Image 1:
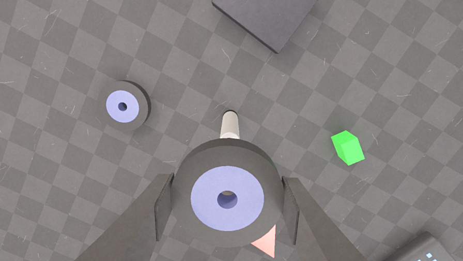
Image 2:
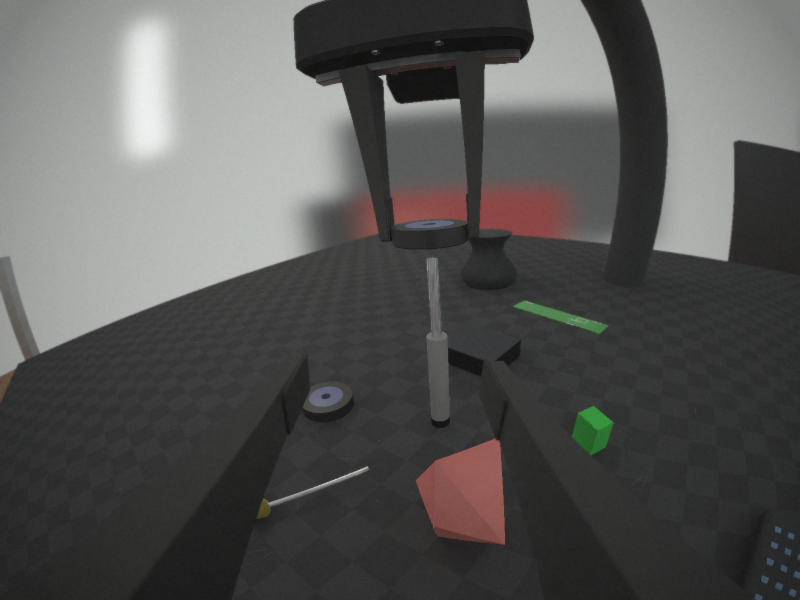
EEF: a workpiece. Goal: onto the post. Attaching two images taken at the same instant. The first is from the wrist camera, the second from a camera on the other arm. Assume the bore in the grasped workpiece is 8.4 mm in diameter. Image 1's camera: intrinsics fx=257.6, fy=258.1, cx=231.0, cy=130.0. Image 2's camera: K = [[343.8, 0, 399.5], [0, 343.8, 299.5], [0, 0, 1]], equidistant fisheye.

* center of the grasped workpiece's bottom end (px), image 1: (227, 186)
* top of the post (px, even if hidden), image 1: (228, 176)
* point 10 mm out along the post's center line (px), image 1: (228, 186)
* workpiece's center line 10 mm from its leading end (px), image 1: (227, 198)
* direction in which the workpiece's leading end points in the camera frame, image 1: [0.00, -0.28, 0.96]
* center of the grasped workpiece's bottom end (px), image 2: (430, 241)
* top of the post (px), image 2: (432, 259)
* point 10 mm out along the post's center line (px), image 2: (430, 243)
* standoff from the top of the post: 10.8 mm
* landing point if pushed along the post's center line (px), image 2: (431, 258)
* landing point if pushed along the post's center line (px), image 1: (228, 175)

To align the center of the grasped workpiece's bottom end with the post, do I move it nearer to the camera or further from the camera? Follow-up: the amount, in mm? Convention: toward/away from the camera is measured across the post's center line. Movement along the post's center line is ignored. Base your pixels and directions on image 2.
0.5 mm nearer

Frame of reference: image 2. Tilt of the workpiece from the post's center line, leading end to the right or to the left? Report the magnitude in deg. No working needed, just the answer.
0.1° left

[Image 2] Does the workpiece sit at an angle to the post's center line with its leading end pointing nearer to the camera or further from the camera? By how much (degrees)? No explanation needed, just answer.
0.0°
